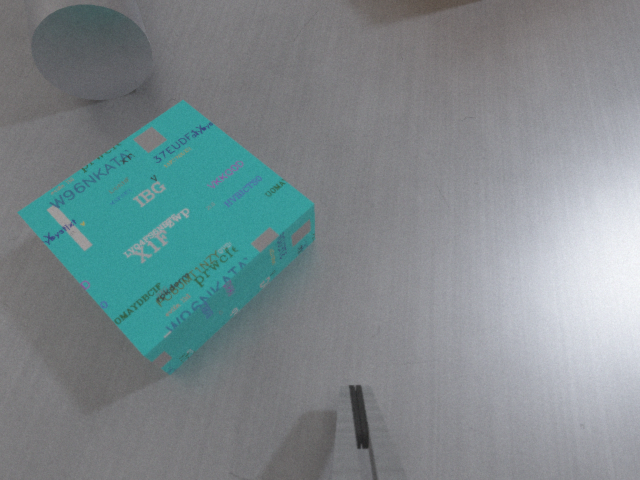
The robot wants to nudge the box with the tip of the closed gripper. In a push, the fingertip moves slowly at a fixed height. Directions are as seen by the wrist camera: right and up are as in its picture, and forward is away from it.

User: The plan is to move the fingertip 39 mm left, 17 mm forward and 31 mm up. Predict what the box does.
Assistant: It slides along with almost no turn.

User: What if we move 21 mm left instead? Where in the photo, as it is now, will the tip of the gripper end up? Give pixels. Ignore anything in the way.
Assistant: (276, 391)

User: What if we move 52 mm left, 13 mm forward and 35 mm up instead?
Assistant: (180, 262)

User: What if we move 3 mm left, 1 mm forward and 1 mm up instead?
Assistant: (344, 387)

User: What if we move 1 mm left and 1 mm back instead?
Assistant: (350, 391)

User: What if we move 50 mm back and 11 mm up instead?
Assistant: (379, 429)
